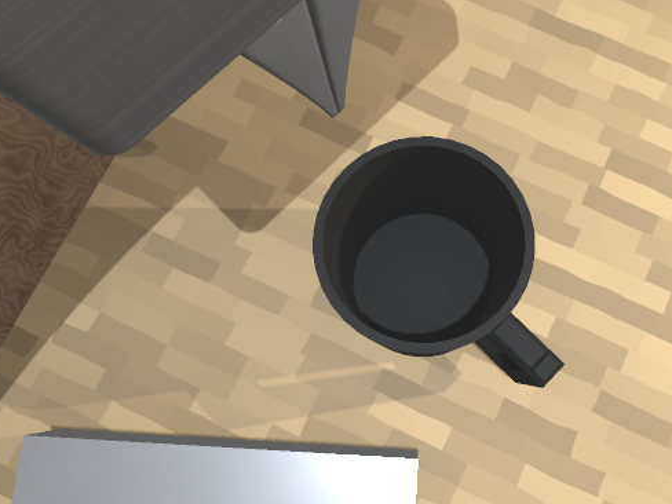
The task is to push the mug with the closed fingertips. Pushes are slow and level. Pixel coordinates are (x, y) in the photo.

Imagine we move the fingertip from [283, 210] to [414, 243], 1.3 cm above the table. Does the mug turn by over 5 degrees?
Yes
